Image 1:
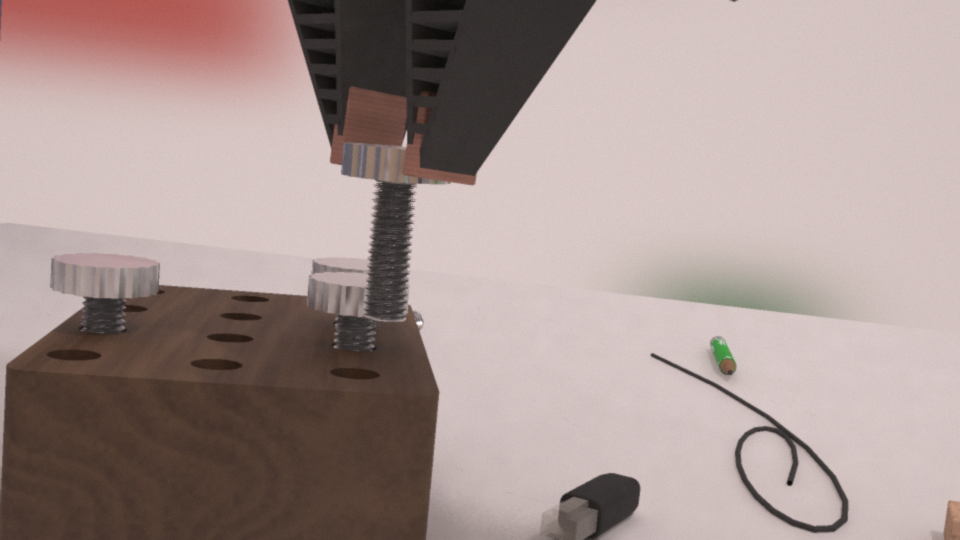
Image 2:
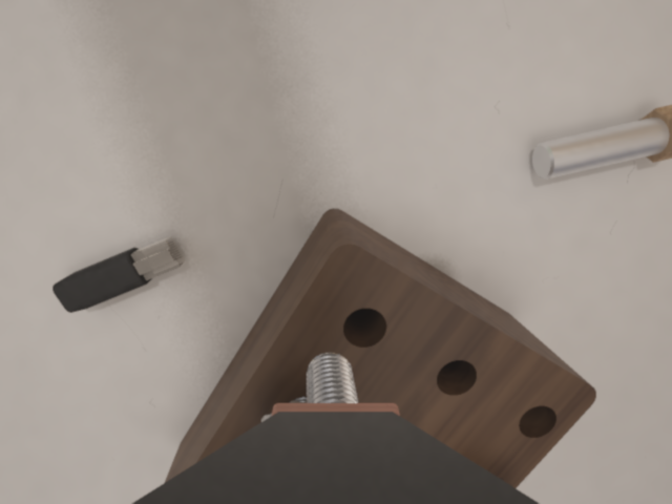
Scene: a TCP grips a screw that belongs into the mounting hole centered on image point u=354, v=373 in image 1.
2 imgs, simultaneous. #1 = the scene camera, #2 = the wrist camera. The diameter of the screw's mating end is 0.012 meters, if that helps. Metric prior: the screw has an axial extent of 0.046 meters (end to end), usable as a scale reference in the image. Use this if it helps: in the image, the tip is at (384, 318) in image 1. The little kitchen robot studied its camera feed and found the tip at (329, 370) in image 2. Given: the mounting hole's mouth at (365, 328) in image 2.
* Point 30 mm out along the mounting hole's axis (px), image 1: (364, 258)
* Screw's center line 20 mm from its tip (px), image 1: (390, 244)
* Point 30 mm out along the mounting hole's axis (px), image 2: (384, 391)
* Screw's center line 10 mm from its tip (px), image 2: (331, 394)
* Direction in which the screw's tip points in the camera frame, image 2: [-0.08, -0.30, 0.95]
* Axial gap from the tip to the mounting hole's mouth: 13.0 mm
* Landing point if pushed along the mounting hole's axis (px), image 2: (326, 345)
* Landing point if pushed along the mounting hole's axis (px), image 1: (380, 366)
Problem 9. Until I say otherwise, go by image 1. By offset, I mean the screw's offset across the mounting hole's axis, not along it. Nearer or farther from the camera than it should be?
farther
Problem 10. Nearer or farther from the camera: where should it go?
nearer
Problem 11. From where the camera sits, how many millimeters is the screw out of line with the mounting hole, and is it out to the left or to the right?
6.4 mm, to the right
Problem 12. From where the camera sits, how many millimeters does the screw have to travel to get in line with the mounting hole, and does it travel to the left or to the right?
6.4 mm, to the left
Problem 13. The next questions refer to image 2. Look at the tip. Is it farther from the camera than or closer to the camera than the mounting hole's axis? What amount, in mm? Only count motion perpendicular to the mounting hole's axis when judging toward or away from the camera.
3.2 mm farther
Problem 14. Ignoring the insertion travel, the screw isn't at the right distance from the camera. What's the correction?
Bring it closer to the camera.
